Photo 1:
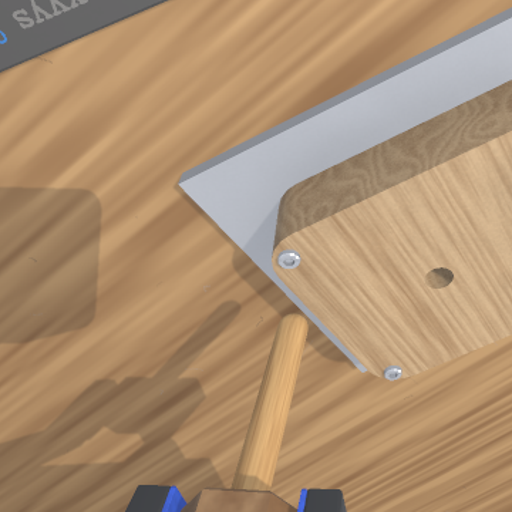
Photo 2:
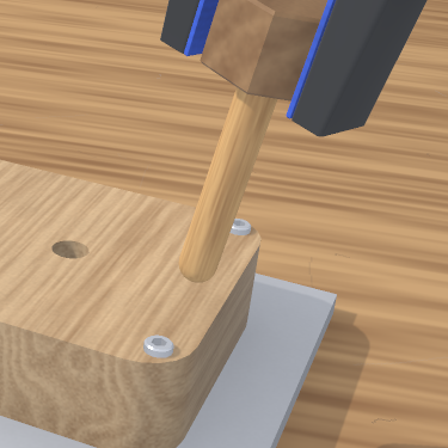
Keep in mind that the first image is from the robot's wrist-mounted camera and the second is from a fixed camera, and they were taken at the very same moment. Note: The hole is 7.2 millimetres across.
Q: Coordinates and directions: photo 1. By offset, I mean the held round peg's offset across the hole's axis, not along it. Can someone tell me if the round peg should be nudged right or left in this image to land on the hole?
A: It should be nudged right.

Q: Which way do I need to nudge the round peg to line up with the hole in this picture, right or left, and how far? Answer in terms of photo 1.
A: Right, 33.3 mm

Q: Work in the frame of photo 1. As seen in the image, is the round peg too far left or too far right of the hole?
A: Too far left

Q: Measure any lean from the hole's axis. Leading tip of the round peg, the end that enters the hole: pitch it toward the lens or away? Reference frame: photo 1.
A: Away

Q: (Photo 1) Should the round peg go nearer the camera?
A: No

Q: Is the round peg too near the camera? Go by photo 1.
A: Yes

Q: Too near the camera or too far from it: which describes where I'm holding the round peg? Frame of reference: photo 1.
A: Too near the camera.

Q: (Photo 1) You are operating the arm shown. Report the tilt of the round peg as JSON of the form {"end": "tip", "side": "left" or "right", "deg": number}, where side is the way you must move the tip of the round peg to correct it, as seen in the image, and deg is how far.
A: {"end": "tip", "side": "left", "deg": 9}
